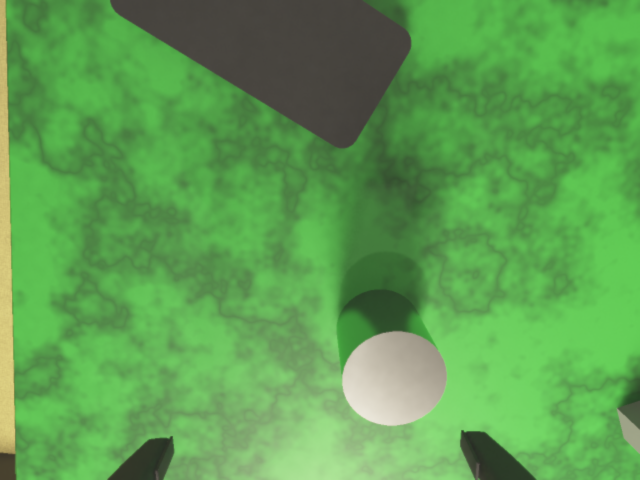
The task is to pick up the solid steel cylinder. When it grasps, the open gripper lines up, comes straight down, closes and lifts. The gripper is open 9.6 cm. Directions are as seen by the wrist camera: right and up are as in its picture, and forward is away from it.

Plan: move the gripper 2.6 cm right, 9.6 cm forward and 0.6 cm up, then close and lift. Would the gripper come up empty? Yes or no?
No

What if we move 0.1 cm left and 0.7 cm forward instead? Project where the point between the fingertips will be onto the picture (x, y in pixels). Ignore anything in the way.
(313, 431)

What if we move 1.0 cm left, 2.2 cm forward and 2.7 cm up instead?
(292, 344)

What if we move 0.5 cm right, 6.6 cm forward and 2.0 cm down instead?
(328, 421)
